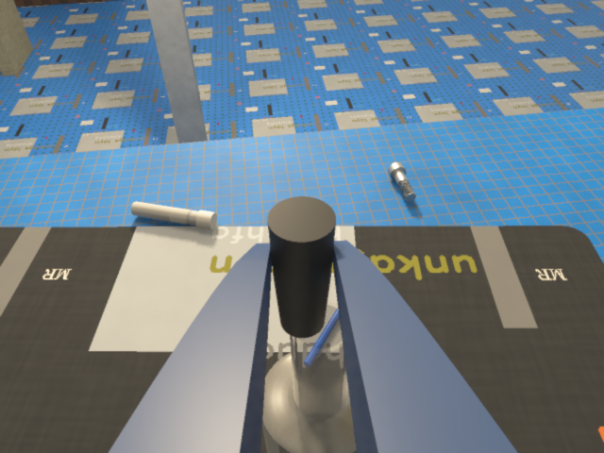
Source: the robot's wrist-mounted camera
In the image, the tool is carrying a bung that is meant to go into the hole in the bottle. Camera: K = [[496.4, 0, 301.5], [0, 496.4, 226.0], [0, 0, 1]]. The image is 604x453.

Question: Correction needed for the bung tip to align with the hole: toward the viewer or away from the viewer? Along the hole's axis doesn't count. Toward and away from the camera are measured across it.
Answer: Away
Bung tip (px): [302, 319]
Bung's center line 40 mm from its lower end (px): [301, 220]
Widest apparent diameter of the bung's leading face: 45 px
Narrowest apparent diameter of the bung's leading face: 36 px
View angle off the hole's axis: 35.7°
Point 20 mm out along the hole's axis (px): [320, 283]
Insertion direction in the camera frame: [0.02, 0.73, 0.68]
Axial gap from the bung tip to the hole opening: 5.3 mm
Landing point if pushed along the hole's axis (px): [302, 329]
